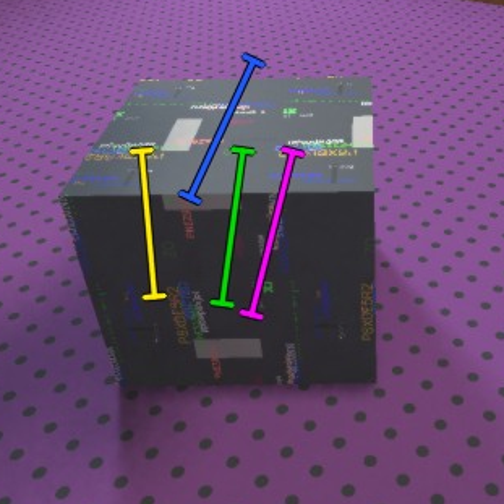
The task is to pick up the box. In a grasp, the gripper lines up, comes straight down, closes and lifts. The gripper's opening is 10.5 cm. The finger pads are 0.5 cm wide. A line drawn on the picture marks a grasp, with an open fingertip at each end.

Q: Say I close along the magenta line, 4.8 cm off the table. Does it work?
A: Yes
